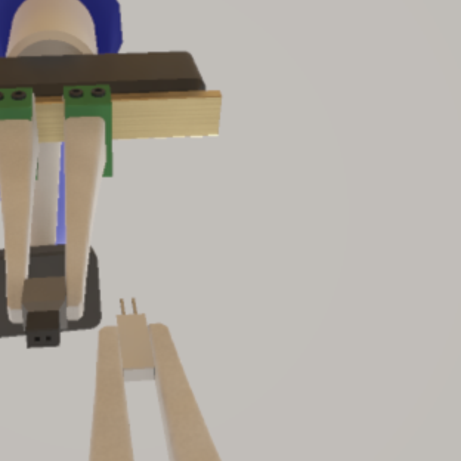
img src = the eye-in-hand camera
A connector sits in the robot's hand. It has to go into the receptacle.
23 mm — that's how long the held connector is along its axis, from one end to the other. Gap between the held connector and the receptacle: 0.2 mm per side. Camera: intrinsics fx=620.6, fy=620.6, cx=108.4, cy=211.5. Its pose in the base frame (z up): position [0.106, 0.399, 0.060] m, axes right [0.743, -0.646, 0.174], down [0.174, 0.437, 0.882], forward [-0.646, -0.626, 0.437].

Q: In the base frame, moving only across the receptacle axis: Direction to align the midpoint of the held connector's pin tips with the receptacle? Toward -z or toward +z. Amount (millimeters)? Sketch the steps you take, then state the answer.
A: Move to the right ≈ -19.3 mm, along [0.70, -0.69, 0.16]
Move away from the viewer ≈ 11.2 mm, along [-0.07, 0.15, 0.99]
z: -19.3 × 0.16 + 11.2 × 0.99 = 8.0 mm
=> +z, 8.0 mm
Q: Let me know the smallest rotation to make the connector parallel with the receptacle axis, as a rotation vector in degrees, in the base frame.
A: [-5, 5, -1]
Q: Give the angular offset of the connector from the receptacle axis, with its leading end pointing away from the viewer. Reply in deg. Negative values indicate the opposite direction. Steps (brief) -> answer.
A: If it were straight, the connector would be seen about 31° from end-on
It's seen about 38° from end-on
Its back end leans 38 - 31 = 7° away from the viewer, so its leading end points toward the viewer
=> -7
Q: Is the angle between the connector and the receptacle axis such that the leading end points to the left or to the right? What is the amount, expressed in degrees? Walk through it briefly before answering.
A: Leading end at [127, 299]
20 mm back along its center line: [137, 363]
If it were straight, that would be at [136, 353]
The difference has a component of 0.8 px to the right
At about 5.22 px/mm, that's 0.8 / 5.22 = 0.2 mm
Its back end leans asin(0.2 / 20) = 1° that way, so its leading end points to the left
=> Left, 1°
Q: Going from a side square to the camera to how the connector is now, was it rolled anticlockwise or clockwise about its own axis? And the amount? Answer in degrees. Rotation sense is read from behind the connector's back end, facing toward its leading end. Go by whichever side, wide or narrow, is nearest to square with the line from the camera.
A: Hard to tell from this view: probably between 30° clockwise and 1° clockwise. A closer look or another angle would help.
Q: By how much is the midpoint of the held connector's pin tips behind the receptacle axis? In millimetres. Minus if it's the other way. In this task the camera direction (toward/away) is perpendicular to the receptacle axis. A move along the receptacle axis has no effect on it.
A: -11.2
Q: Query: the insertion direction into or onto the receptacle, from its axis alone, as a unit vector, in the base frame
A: [-0.71, -0.71, 0.05]
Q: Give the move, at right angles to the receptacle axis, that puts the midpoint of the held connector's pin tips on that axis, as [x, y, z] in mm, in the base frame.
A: [-14.5, 15.1, 8.0]
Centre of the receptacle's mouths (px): [42, 339]
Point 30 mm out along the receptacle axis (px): [36, 431]
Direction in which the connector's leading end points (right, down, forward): [-0.07, -0.49, 0.87]
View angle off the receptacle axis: 34°
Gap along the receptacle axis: 2.9 mm
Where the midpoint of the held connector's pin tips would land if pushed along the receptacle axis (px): [126, 292]
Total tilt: 7°
